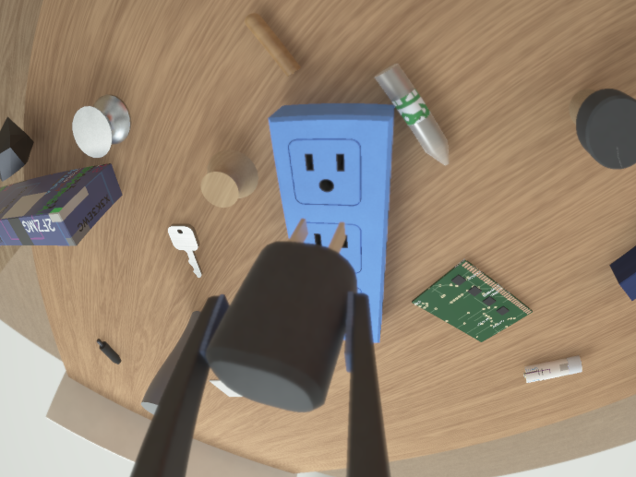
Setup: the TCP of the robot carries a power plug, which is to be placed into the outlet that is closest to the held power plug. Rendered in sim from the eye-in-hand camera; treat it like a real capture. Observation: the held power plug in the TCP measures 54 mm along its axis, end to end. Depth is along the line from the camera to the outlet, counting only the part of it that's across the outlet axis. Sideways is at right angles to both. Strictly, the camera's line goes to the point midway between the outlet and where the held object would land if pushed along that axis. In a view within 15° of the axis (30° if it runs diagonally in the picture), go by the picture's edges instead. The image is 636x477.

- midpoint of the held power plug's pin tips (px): (325, 239)
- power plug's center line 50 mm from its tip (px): (267, 374)
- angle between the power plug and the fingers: 13°
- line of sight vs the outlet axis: 29°
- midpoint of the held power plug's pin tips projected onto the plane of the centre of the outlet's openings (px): (343, 184)
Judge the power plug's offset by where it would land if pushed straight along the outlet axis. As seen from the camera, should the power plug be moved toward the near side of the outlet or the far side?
near
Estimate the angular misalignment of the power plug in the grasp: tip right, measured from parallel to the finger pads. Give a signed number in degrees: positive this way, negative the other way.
12
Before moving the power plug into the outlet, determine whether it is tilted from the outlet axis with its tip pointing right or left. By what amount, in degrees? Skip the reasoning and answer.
right, 5°
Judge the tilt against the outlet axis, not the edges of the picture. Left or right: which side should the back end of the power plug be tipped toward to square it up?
Right
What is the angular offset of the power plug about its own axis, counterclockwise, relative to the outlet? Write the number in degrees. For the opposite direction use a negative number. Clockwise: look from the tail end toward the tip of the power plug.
1
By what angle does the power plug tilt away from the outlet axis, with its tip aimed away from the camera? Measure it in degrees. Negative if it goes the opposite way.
-5
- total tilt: 7°
